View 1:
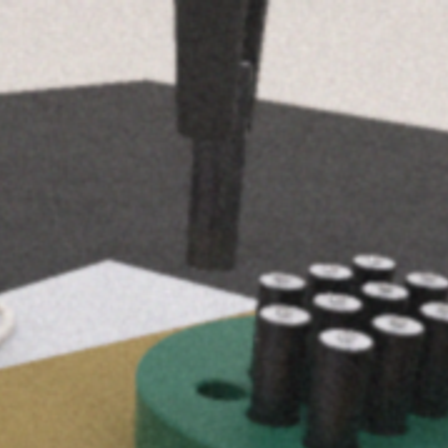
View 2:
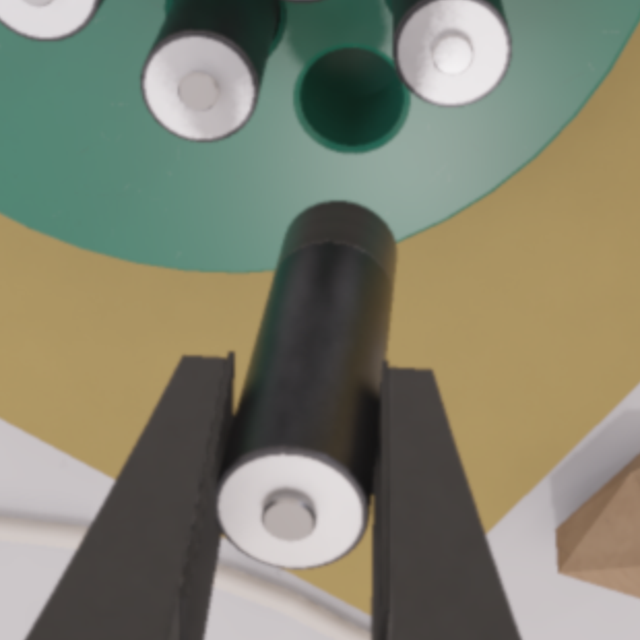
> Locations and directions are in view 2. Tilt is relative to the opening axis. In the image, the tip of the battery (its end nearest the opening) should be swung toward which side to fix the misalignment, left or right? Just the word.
left
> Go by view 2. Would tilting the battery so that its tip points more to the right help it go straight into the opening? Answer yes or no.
no
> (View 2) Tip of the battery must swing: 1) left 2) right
1
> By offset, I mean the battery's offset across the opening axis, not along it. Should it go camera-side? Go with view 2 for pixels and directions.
Yes.
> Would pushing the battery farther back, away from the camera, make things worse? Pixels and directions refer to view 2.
Yes
